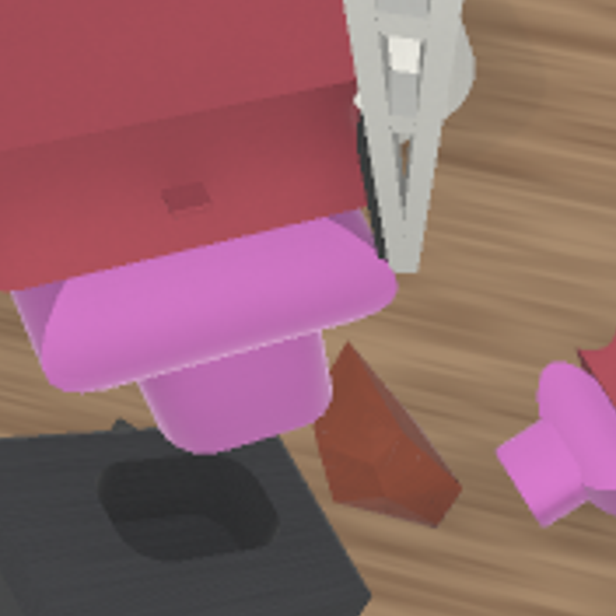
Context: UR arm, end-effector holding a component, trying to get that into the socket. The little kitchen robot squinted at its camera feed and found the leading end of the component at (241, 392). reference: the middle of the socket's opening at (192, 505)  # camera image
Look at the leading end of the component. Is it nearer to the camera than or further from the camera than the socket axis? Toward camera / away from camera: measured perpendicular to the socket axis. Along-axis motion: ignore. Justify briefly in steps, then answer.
Leading end at (241, 392), socket at (192, 505)
Gap along the axis ≈ 20.2 mm
Pushed straight in, it lands at (209, 477)
Its miss has a component of 32.4 px further from the camera
Scale that way ≈ 4.52 px/mm
Offset = 32.4 / 4.52 = 7.2 mm
Answer: Further

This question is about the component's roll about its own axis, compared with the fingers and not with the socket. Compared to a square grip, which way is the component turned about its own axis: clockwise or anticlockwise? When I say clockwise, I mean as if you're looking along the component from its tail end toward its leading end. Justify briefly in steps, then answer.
Across its leading end, its midline runs from (159, 416) to (319, 370)
Square in the fingers, that would run from (155, 385) to (324, 399)
So it's rolled about 26° anticlockwise
Answer: Anticlockwise

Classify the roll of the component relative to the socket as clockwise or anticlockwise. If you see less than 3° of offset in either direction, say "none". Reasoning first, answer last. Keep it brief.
Across its leading end, its midline runs from (159, 416) to (319, 370)
Matched to the socket, that would run from (162, 423) to (315, 364)
So it's rolled about 6° clockwise
Answer: Clockwise

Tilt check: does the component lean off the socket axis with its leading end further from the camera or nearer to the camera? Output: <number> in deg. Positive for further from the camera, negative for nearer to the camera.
14
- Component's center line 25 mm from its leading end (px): (197, 261)
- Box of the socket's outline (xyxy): [95, 454, 279, 561]
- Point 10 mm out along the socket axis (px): (206, 465)
